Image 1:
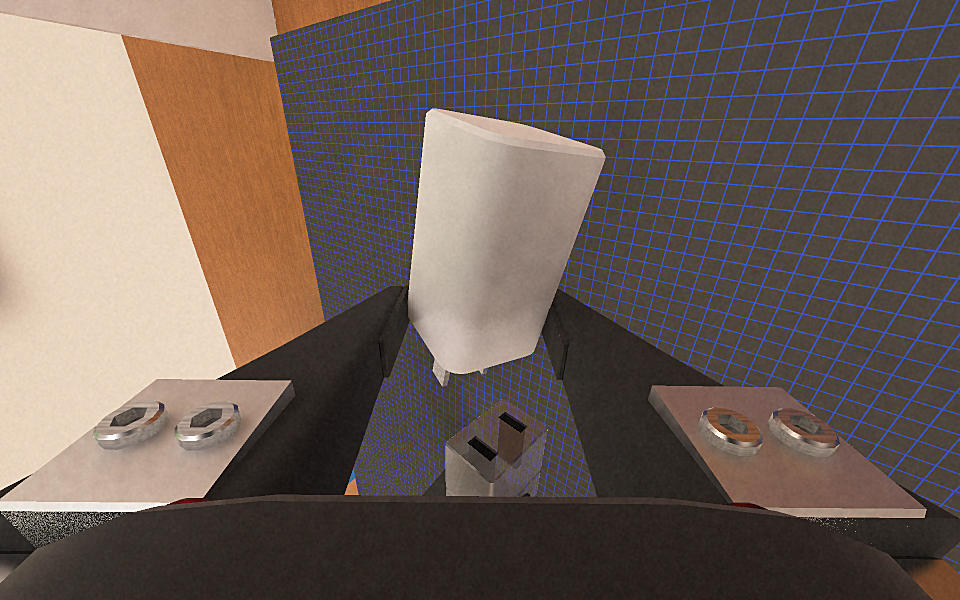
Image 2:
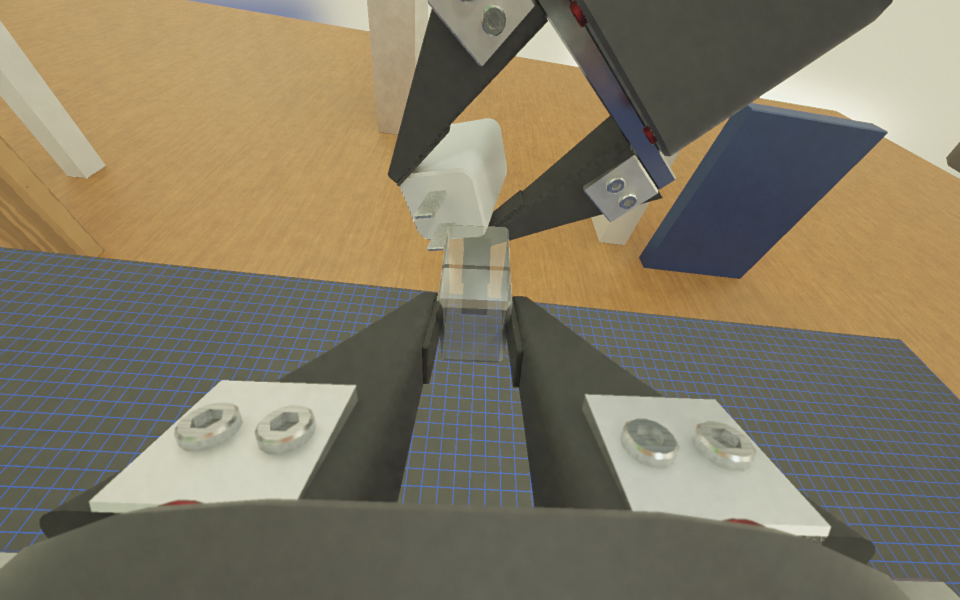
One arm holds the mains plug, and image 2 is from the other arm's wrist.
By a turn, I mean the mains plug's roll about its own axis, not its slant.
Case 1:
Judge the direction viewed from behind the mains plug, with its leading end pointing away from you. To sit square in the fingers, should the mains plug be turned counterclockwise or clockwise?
clockwise
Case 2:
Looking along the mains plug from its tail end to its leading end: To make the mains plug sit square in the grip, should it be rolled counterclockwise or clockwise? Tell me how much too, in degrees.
31° clockwise
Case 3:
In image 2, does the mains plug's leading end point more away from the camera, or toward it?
toward
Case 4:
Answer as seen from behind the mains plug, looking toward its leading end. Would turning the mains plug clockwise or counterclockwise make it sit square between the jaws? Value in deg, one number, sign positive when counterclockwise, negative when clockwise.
-31
